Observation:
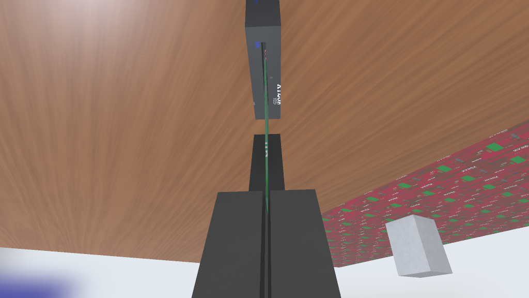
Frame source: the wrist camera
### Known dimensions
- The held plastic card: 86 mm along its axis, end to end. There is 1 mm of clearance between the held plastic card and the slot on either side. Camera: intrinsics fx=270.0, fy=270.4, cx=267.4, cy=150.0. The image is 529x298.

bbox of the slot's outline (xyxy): [260, 42, 268, 104]
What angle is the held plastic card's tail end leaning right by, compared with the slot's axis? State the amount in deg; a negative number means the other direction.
0
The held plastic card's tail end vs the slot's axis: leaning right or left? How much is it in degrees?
0°
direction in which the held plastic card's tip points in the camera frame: [-0.02, -0.85, 0.53]
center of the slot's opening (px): [265, 77]
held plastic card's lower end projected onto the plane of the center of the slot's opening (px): [266, 77]
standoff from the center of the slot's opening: 14 mm
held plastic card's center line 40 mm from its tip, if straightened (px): [267, 141]
